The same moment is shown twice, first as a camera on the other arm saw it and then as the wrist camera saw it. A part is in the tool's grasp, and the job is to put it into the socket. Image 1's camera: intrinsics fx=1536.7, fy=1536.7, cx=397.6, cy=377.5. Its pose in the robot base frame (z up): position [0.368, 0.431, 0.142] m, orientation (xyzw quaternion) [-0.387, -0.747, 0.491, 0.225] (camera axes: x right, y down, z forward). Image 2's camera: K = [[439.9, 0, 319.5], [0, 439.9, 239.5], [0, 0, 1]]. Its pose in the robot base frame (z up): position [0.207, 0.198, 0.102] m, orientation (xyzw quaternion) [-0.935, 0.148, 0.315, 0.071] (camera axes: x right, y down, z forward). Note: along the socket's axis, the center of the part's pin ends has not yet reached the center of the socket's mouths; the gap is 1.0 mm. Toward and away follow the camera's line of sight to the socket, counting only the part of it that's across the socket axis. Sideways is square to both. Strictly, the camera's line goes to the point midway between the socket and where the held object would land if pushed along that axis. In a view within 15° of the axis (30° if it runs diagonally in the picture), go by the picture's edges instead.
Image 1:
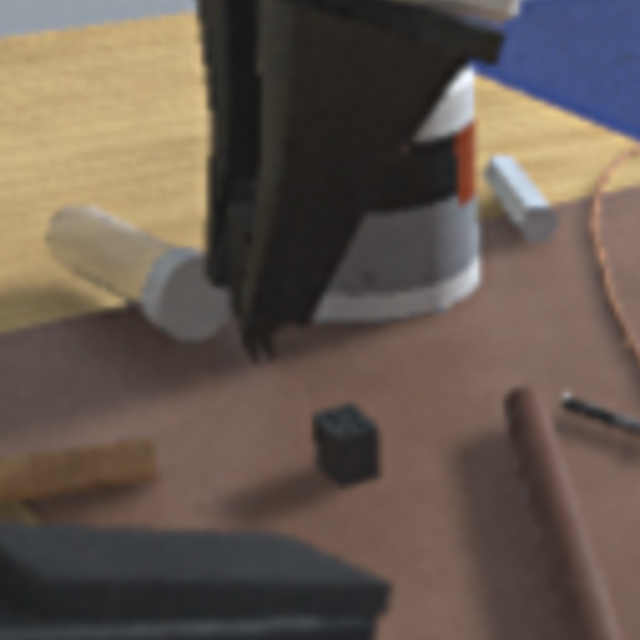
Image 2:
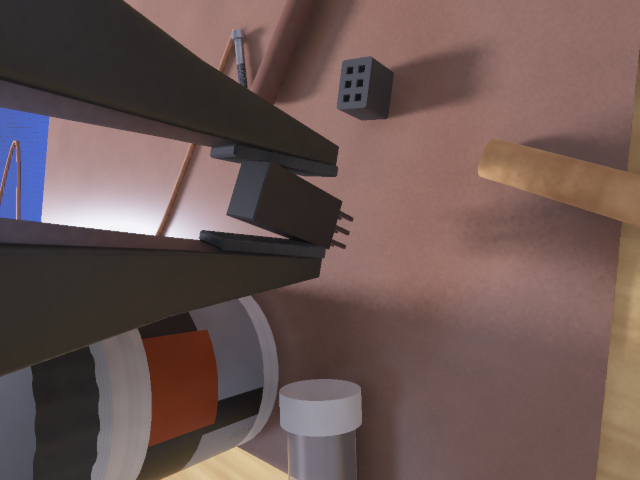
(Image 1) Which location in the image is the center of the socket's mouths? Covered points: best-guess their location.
(344, 419)
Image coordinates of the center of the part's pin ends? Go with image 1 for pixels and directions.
(257, 353)
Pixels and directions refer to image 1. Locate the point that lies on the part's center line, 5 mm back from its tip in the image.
(257, 333)
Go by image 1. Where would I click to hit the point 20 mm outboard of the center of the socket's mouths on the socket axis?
(338, 324)
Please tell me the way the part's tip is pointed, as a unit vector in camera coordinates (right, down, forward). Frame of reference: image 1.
[-0.05, 0.82, 0.57]
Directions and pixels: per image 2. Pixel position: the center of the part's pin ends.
(342, 232)
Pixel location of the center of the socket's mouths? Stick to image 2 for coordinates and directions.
(353, 83)
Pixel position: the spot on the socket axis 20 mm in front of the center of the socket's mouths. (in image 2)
(302, 53)
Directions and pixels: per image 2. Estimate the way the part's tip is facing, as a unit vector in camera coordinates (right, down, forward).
[0.57, 0.23, 0.79]
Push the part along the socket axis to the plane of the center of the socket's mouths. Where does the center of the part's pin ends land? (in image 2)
(344, 232)
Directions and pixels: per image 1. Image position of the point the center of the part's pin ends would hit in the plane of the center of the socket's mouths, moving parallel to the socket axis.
(257, 357)
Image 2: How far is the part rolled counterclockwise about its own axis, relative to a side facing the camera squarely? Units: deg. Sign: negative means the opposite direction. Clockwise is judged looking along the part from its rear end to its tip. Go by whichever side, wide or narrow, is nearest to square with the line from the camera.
11.9
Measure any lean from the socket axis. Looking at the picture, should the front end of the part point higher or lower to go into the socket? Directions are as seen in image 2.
higher
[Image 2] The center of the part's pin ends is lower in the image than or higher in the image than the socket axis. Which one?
Lower
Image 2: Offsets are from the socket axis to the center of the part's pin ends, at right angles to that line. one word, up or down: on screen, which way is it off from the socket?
down
